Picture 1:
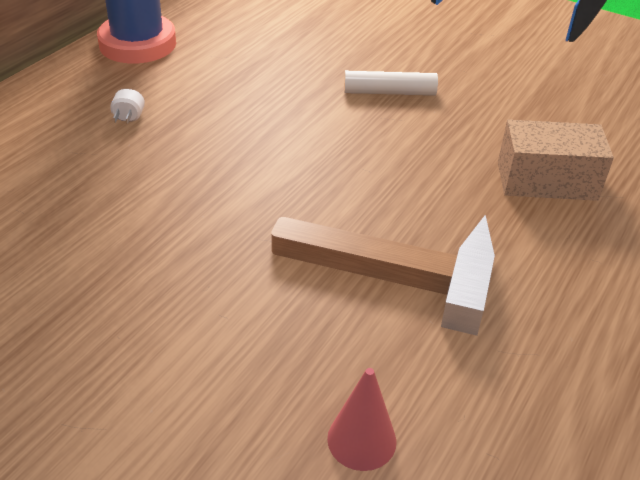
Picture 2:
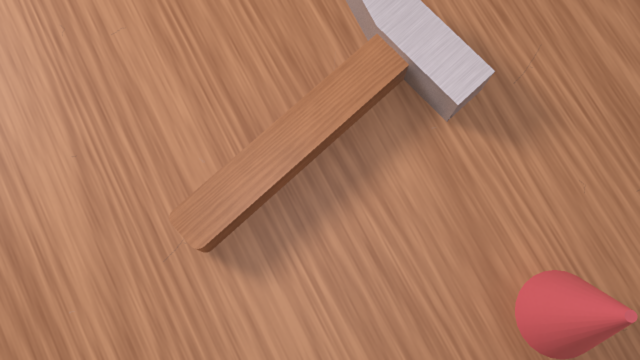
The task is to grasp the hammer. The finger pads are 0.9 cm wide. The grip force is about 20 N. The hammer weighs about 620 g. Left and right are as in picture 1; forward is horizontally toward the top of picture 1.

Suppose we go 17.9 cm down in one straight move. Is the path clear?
Yes
